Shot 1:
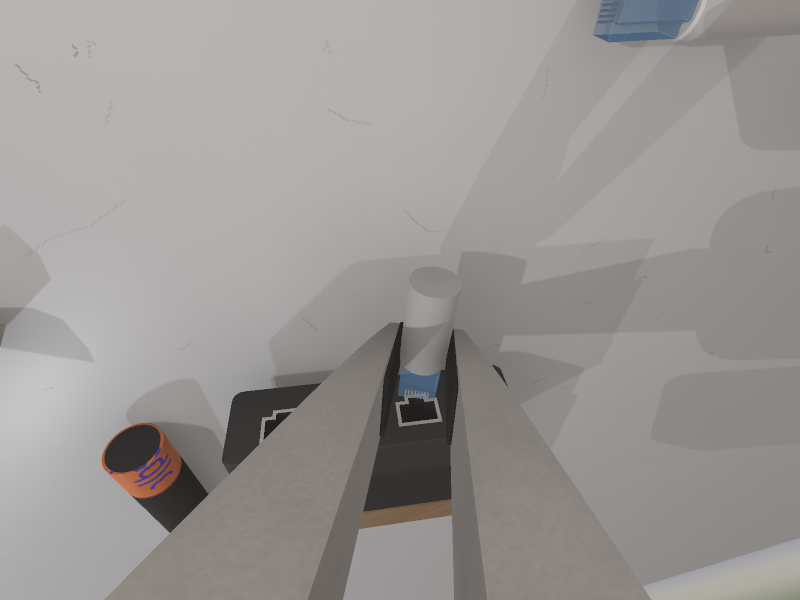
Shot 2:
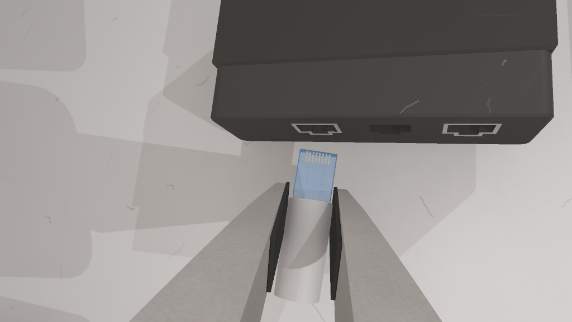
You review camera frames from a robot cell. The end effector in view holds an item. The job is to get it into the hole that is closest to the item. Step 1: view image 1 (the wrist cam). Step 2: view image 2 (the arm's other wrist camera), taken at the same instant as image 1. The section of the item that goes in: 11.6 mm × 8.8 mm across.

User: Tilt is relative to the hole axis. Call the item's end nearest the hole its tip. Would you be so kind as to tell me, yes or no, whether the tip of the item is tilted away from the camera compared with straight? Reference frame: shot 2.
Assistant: No
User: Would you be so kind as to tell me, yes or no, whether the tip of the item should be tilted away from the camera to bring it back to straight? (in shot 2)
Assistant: Yes
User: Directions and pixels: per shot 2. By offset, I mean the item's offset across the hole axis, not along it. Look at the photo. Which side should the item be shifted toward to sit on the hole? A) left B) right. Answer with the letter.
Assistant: A
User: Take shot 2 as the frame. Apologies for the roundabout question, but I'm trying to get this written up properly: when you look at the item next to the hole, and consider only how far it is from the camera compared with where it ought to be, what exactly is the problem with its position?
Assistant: It's too far from the camera
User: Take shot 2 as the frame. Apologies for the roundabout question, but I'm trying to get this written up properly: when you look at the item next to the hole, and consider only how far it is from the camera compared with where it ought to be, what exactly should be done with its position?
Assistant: Move it closer to the camera
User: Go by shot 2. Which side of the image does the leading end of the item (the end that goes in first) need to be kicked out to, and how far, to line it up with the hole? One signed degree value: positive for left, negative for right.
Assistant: 4°
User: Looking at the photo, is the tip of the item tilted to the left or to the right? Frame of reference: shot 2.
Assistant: To the right.
